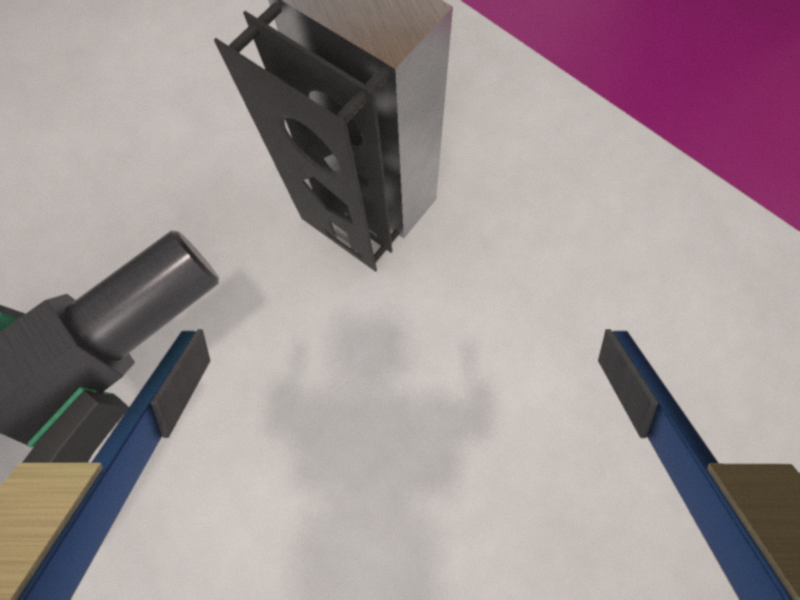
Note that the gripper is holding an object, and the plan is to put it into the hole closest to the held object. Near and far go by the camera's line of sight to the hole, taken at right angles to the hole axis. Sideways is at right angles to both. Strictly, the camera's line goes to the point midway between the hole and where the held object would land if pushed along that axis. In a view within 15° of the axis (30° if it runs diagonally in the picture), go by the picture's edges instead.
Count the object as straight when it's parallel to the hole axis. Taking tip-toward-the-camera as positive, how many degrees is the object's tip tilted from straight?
6 degrees
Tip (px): (198, 255)
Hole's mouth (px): (310, 147)
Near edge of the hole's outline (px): (318, 138)
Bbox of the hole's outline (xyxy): [282, 119, 337, 173]
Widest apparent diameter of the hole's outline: 74 px
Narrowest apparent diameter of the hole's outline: 23 px
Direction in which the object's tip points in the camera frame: [0.75, -0.63, 0.18]
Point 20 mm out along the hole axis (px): (283, 176)

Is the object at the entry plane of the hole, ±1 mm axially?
No
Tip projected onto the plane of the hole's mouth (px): (302, 144)
